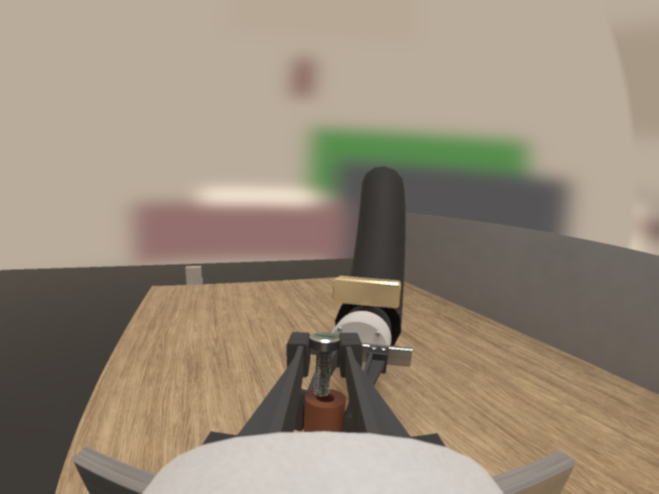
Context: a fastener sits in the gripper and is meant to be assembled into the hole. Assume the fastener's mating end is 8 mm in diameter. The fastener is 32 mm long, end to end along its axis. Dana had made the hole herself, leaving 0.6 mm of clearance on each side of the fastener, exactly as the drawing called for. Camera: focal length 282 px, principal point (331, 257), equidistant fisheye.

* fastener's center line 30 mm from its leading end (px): (324, 340)
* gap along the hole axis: 2.6 mm
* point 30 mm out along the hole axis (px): (329, 345)
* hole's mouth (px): (325, 397)
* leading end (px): (321, 393)

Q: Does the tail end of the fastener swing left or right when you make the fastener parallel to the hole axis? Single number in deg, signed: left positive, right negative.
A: 0
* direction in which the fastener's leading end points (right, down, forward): [-0.07, 1.00, 0.02]
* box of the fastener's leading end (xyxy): [314, 389, 328, 396]
